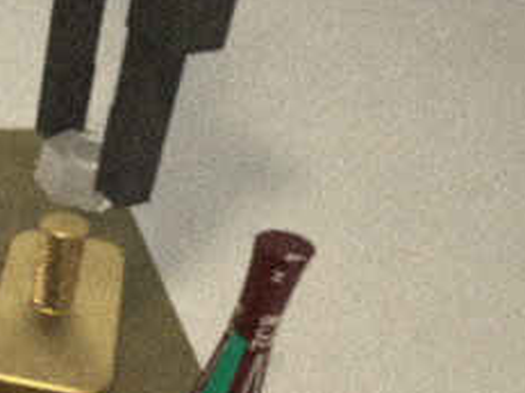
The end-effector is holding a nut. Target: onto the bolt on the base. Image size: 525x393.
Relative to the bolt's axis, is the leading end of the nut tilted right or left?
Left

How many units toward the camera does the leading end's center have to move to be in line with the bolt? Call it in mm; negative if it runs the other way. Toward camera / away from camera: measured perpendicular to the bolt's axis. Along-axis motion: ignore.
1

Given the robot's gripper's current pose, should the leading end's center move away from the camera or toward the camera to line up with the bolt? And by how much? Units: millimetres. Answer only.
Toward, 1 mm
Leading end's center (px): [78, 188]
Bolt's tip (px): [65, 223]
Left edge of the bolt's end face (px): [43, 220]
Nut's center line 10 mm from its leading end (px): [87, 161]
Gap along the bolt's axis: 13 mm
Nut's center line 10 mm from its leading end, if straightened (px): [83, 160]
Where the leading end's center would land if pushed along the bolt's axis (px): [71, 222]
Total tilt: 7.9°
